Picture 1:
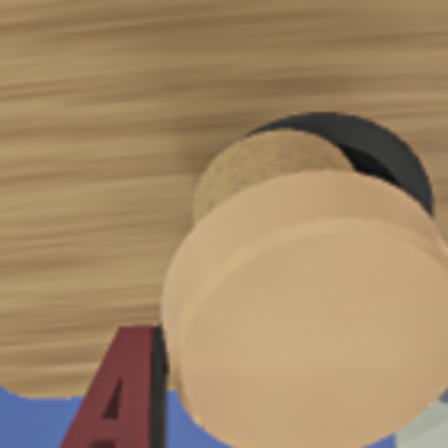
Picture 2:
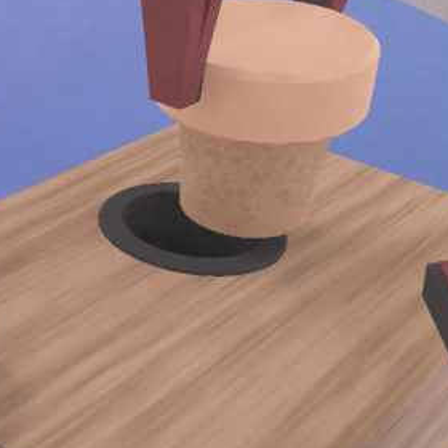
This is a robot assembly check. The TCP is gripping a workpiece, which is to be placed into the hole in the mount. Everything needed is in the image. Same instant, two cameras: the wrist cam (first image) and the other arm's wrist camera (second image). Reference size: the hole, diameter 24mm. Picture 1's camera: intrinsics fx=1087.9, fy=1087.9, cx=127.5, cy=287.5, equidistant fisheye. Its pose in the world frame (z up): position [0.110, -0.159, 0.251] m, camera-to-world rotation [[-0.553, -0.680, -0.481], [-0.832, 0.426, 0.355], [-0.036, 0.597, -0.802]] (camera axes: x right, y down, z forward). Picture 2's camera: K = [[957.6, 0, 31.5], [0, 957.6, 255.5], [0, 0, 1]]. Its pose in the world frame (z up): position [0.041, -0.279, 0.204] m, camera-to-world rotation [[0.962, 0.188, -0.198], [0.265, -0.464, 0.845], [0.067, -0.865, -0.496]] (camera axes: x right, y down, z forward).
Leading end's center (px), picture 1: [276, 204]
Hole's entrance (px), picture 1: [317, 221]
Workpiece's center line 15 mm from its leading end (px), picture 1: [299, 273]
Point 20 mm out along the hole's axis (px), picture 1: [335, 314]
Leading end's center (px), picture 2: [244, 203]
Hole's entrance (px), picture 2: [192, 222]
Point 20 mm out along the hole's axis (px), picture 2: [211, 110]
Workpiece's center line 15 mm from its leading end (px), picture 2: [254, 121]
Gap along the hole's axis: 0.40 cm
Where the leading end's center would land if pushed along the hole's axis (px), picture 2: [239, 224]
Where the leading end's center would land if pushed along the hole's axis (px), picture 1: [274, 187]
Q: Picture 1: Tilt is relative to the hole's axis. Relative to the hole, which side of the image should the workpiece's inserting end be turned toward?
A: Right
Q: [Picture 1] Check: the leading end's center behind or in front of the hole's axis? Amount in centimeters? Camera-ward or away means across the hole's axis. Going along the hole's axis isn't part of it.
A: 0.64 cm in front
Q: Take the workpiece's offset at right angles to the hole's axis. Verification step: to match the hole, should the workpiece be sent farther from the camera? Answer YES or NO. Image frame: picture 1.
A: YES
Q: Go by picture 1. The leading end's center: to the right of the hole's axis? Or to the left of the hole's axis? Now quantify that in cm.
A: 0.49 cm left
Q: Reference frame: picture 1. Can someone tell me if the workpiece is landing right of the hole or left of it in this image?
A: It's landing left of it.
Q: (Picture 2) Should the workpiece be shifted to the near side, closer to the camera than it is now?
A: Yes
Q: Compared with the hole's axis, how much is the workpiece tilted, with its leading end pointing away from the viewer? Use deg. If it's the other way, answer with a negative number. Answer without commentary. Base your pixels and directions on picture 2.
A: 5
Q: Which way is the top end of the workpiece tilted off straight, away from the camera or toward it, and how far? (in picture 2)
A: Toward the camera, 5 degrees
